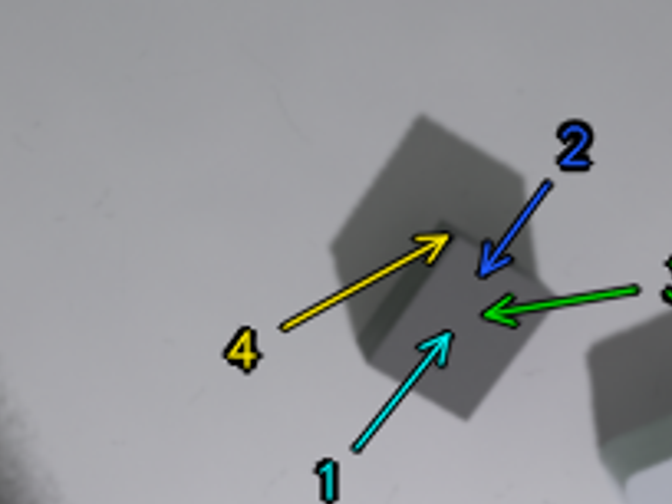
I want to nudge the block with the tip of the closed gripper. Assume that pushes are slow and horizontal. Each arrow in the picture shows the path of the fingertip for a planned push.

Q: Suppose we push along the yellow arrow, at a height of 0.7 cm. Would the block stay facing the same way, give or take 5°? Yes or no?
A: No
